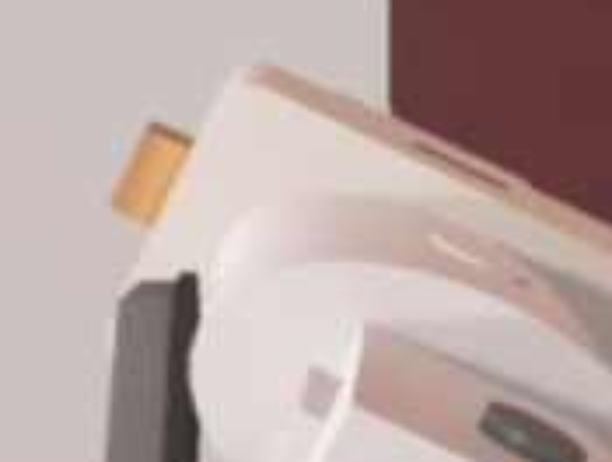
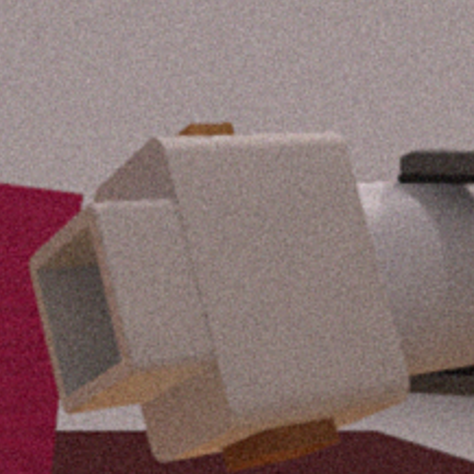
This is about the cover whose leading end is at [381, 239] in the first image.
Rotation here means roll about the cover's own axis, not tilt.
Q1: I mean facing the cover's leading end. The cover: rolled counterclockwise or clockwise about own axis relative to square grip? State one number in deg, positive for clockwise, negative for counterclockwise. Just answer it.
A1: -26

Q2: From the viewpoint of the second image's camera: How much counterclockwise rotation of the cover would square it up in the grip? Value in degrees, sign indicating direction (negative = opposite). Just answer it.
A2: -26

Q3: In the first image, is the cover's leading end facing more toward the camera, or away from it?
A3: away
